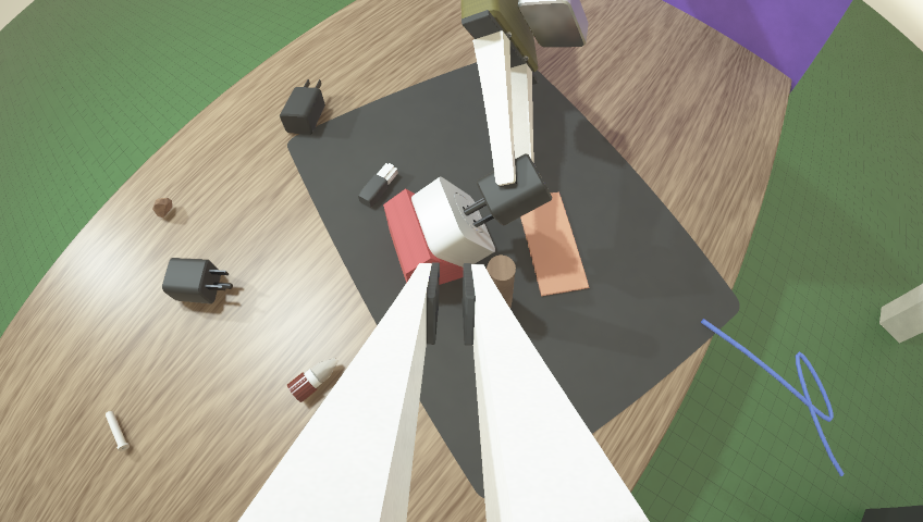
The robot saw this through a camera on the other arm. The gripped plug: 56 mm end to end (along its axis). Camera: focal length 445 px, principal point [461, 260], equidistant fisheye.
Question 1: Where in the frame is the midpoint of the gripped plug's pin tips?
[468, 215]
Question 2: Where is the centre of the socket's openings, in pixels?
[469, 212]
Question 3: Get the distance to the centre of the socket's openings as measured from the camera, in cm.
32.0 cm
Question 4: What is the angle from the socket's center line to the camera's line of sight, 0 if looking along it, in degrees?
73°
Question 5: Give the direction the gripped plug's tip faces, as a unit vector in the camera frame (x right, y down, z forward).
[-0.85, 0.46, 0.25]
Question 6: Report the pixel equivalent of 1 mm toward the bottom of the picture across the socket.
1.4
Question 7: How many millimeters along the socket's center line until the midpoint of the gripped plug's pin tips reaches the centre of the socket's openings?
3.8 mm
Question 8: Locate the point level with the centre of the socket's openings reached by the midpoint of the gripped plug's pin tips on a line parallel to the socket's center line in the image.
[463, 218]
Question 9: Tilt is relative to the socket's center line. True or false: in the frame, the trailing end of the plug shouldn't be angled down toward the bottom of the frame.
True
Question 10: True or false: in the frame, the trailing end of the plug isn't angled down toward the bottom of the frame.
False
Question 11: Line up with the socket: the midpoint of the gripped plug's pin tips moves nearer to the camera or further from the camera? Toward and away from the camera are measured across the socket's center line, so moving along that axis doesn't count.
further
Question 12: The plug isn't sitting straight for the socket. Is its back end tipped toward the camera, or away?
Away
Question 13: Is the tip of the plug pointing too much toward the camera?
Yes
